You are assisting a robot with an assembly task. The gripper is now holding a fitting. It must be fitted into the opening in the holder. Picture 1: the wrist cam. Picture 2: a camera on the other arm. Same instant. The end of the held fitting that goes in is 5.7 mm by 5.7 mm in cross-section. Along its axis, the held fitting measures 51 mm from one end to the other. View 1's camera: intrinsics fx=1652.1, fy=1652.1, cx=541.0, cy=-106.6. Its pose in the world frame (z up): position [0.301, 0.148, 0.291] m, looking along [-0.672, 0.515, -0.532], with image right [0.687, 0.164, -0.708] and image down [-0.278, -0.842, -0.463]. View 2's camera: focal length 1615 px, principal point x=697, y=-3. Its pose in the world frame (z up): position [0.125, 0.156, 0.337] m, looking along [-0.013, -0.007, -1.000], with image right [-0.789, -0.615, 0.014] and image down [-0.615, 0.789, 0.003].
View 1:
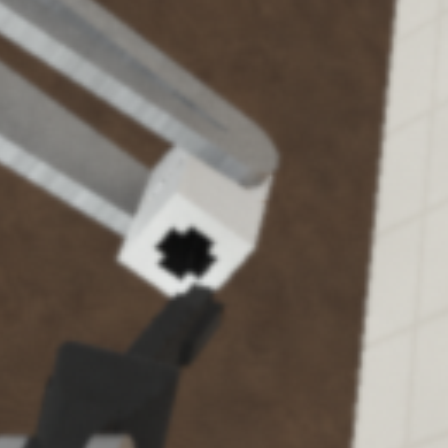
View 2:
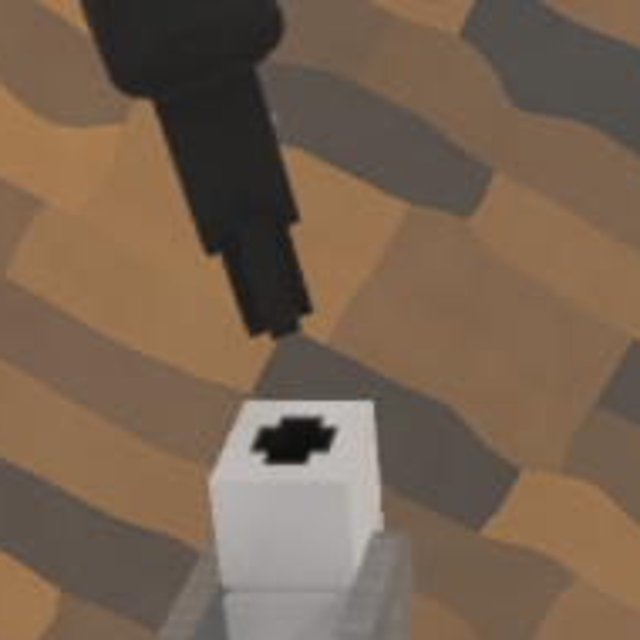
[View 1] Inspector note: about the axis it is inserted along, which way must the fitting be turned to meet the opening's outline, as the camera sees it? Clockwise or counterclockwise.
clockwise
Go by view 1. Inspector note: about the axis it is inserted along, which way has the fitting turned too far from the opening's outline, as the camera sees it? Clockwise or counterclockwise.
counterclockwise
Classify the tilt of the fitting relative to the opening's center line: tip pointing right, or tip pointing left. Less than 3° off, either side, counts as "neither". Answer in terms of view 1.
right
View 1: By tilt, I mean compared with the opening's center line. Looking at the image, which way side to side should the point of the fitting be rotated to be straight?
Left
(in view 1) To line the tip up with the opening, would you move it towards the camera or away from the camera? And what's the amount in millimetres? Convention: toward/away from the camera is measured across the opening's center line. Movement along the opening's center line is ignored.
0.1 mm towards
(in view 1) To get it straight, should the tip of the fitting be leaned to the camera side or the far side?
Lean it 10° to the camera side.
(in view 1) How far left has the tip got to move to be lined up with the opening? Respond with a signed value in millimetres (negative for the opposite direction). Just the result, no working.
3.3
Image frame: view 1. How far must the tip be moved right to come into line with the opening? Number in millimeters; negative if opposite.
-3.3
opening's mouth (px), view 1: x=186, y=253
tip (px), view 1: x=199, y=307
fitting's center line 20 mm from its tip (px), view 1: x=144, y=374
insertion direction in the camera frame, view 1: [-0.04, -0.30, 0.95]
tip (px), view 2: x=278, y=317
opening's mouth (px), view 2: x=294, y=439
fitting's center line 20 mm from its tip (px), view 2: x=220, y=134
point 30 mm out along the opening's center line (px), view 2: x=262, y=125
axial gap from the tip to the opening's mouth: 10.4 mm
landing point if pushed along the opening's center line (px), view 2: x=288, y=418
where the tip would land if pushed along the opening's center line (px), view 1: x=213, y=261
